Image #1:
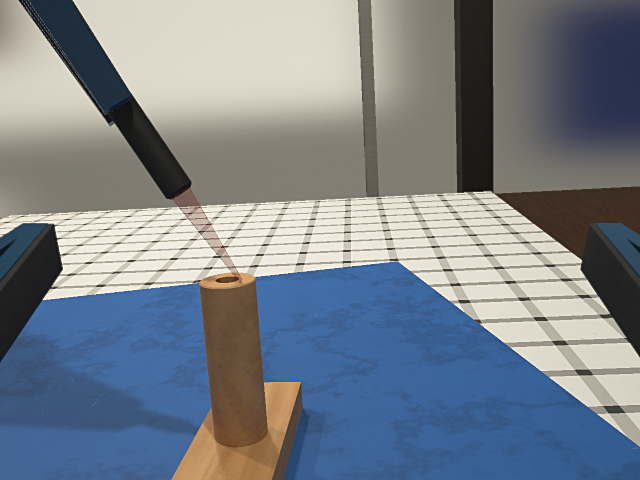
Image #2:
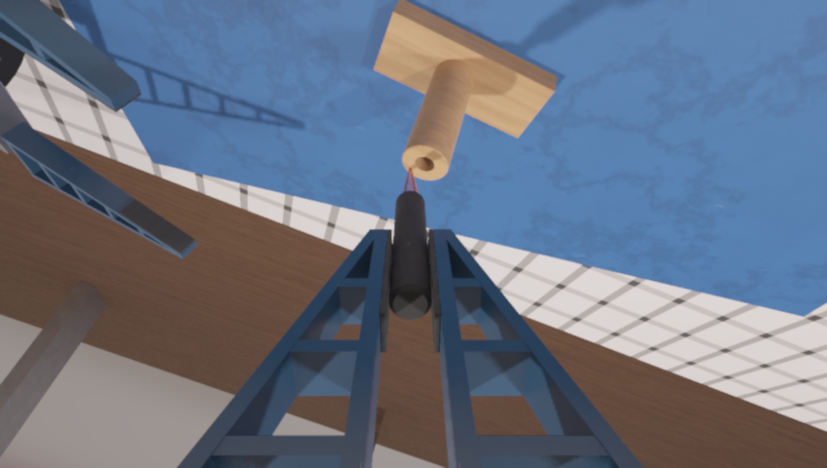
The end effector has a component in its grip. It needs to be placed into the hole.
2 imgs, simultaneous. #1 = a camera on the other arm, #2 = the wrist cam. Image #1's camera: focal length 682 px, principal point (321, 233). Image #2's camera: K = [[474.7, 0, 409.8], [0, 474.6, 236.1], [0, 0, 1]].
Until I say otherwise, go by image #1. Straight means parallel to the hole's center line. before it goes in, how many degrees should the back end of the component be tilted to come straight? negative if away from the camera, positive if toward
+12°
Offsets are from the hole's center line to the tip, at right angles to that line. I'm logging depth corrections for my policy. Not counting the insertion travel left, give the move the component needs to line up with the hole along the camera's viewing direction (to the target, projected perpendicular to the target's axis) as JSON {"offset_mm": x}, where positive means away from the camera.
{"offset_mm": 5.1}
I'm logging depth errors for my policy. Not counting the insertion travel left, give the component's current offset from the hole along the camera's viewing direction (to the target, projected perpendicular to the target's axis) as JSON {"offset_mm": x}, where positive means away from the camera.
{"offset_mm": -5.1}
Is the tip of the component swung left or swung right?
It's swung right.
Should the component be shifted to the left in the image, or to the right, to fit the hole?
It should be shifted to the left.
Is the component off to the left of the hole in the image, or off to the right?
It's off to the right.
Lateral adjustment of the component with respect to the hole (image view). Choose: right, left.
Left
